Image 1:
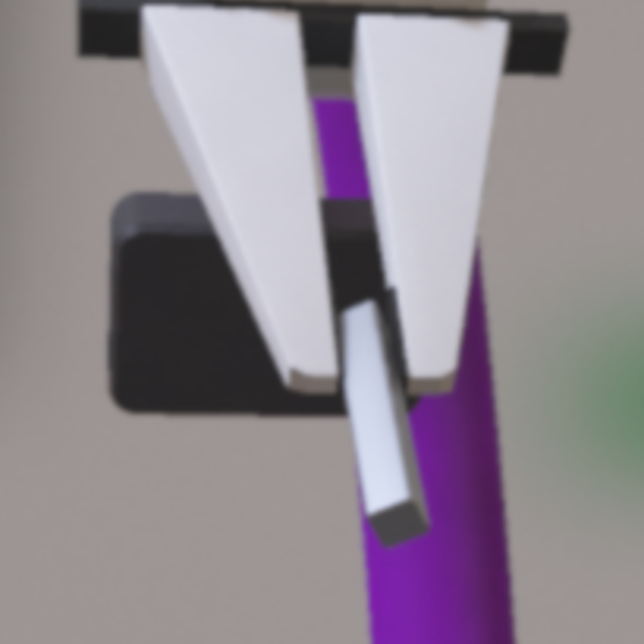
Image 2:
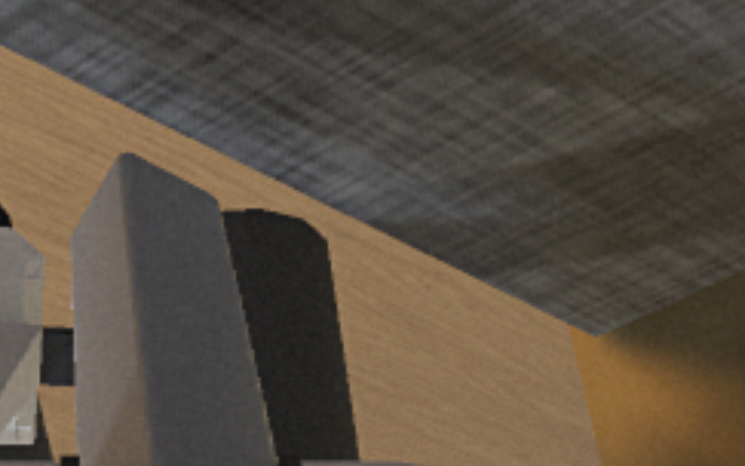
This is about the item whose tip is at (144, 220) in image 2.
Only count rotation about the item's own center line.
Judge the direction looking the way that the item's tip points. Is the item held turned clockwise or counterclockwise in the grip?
Clockwise
